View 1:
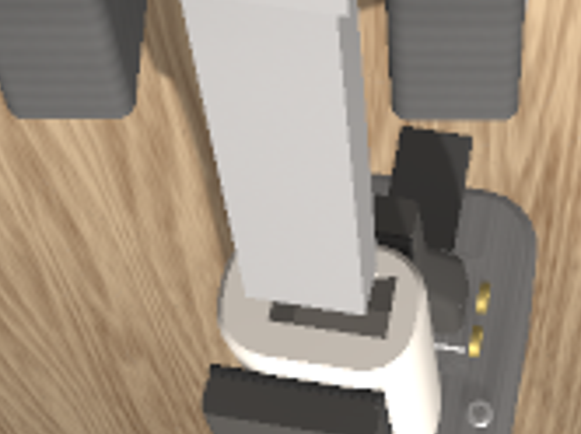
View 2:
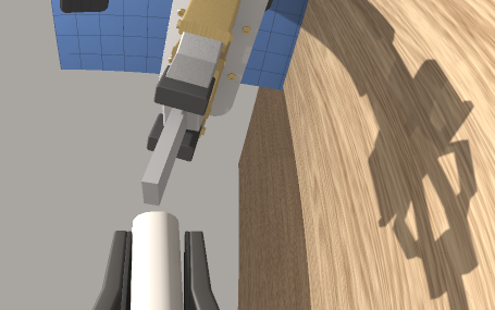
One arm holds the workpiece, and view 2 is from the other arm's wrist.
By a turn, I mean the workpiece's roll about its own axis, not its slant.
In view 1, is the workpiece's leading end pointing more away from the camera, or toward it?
Away
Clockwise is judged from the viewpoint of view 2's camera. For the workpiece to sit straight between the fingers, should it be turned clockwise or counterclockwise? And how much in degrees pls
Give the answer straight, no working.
Clockwise, 10°
